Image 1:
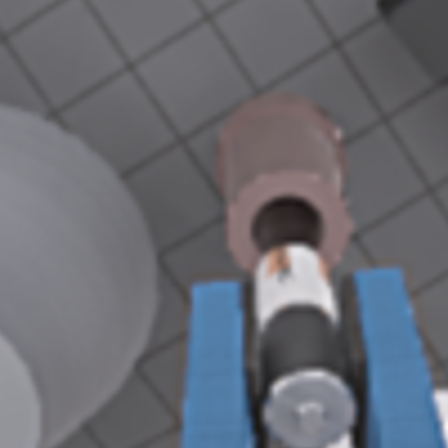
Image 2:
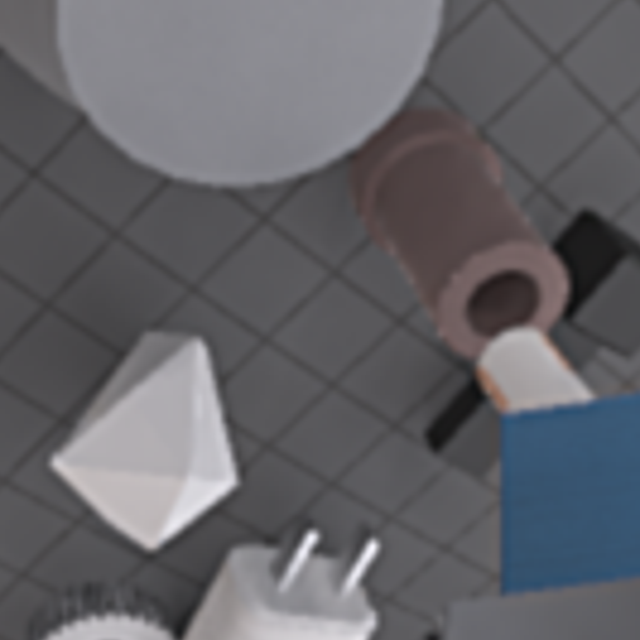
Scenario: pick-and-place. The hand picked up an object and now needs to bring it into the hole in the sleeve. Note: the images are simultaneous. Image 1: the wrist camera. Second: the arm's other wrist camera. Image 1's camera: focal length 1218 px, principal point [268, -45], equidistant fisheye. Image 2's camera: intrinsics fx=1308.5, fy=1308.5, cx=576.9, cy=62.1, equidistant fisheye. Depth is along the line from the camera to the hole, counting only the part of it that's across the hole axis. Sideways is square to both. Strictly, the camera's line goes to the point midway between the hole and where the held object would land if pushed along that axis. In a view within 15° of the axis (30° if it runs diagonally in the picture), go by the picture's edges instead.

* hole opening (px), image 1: [288, 229]
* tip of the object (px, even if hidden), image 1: [291, 277]
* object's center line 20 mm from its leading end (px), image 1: [299, 331]
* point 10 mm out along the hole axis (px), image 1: [290, 254]
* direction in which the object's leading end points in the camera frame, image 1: [-0.03, -0.11, 0.99]
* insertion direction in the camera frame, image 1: [-0.03, -0.16, 0.99]
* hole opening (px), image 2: [503, 304]
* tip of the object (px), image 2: [512, 359]
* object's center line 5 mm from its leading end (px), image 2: [528, 381]
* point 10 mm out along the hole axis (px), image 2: [530, 345]
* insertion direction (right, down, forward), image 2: [-0.41, -0.41, 0.81]
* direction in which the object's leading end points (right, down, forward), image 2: [-0.45, -0.40, 0.80]
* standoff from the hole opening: 11.3 mm
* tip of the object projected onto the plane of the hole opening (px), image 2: [482, 311]
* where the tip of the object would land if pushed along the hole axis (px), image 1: [288, 248]
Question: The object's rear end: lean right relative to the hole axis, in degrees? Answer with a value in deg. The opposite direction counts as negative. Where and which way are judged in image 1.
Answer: 0.5
